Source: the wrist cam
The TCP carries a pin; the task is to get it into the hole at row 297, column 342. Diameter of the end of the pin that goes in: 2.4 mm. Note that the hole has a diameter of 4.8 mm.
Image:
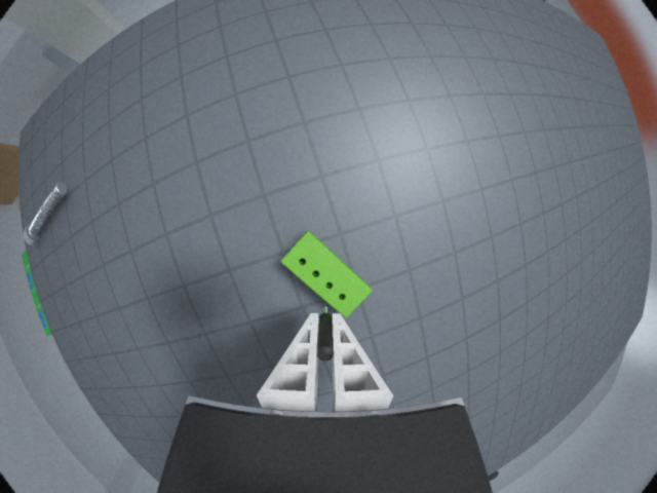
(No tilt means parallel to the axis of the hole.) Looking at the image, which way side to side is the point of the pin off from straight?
Right
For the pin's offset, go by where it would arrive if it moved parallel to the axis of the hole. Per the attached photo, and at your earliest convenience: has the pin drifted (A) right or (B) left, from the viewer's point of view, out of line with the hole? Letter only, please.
B
